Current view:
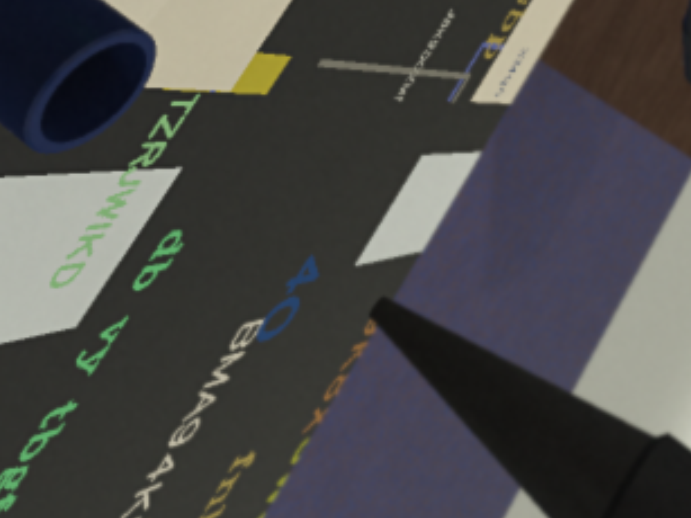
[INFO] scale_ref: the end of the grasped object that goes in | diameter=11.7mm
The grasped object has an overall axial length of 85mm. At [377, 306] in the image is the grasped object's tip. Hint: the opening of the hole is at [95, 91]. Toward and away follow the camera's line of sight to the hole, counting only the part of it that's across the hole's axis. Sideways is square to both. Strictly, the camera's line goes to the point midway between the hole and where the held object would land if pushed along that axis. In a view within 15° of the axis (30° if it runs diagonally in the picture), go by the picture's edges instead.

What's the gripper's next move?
It's lined up and straight, so push it straight in.
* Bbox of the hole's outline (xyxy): [40, 42, 146, 142]
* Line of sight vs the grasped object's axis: 71°
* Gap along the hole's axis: 45 mm
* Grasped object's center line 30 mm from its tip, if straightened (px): [599, 477]
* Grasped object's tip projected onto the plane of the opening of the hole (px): [97, 90]
